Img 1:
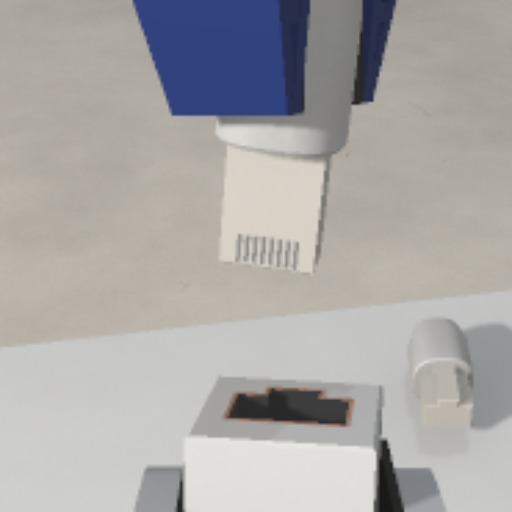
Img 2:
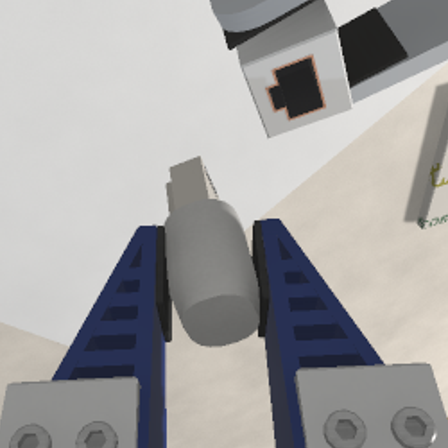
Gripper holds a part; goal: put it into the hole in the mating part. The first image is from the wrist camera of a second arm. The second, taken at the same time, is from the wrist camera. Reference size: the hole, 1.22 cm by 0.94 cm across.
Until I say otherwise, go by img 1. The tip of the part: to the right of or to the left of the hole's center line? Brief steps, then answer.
Tip at (270, 259), hole at (289, 409)
Gap along the axis ≈ 9.7 mm
Pushed straight in, it lands at (269, 334)
Its miss has a component of 21.4 px to the left
Scale that way ≈ 8.62 px/mm
Offset = 21.4 / 8.62 = 2.5 mm
Answer: Left
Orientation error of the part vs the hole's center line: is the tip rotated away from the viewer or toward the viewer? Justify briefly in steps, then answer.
Tip at (270, 259)
10 mm back along its center line: (277, 181)
If it were straight, that would be at (271, 179)
The difference has a component of 1.6 px toward the viewer
At about 1.48 px/mm, that's 1.6 / 1.48 = 1.1 mm
Its back end leans asin(1.1 / 10) = 6° that way, so its tip points away from the viewer
Answer: Away
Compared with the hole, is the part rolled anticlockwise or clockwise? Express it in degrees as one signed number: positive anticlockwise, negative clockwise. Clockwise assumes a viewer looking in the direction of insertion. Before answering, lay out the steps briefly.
Across its tip, its midline runs from (224, 253) to (316, 266)
Matched to the hole, that would run from (224, 254) to (316, 265)
So it's rolled about 2° clockwise
Answer: -2
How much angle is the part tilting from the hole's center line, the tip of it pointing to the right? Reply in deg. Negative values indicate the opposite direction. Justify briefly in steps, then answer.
Tip at (270, 259)
10 mm back along its center line: (277, 181)
If it were straight, that would be at (271, 179)
The difference has a component of 6.3 px to the right
At about 8.32 px/mm, that's 6.3 / 8.32 = 0.8 mm
Its back end leans asin(0.8 / 10) = 5° that way, so its tip points to the left
Answer: -5
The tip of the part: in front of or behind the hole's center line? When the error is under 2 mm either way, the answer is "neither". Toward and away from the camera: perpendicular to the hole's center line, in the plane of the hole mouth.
Behind
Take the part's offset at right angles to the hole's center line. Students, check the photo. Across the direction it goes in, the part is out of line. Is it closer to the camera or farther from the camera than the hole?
Farther
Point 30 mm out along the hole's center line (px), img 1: (295, 120)
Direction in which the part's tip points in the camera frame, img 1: [-0.08, 0.89, 0.45]
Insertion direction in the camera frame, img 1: [-0.01, 0.94, 0.35]
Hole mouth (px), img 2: (299, 89)
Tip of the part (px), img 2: (194, 182)
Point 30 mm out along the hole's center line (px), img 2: (333, 197)
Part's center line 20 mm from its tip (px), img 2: (207, 249)
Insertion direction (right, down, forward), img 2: [-0.06, -0.77, 0.63]
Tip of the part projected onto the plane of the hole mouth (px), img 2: (192, 151)
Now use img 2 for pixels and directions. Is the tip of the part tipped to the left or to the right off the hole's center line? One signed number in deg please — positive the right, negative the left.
-5
